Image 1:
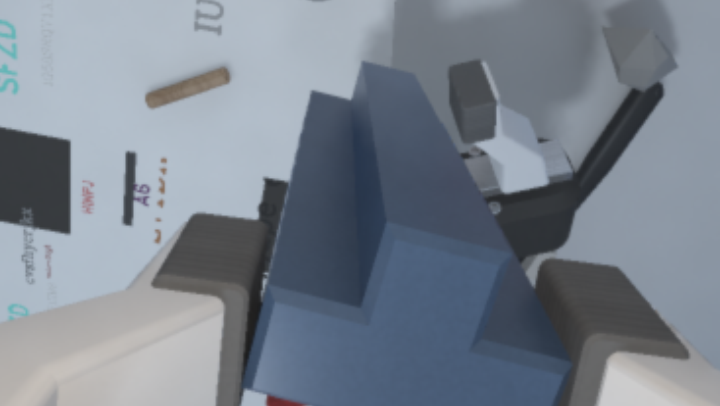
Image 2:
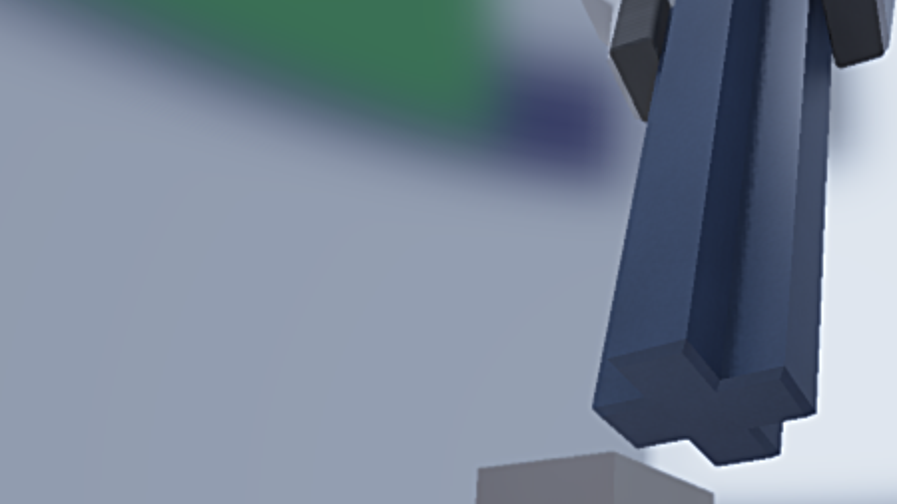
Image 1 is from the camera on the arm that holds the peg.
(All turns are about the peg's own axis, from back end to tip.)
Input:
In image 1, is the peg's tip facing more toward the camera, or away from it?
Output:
Away
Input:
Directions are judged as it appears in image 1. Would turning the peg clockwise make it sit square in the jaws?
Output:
No
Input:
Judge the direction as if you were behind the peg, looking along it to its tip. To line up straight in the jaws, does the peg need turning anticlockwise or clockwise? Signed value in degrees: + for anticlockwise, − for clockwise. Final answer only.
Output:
+8
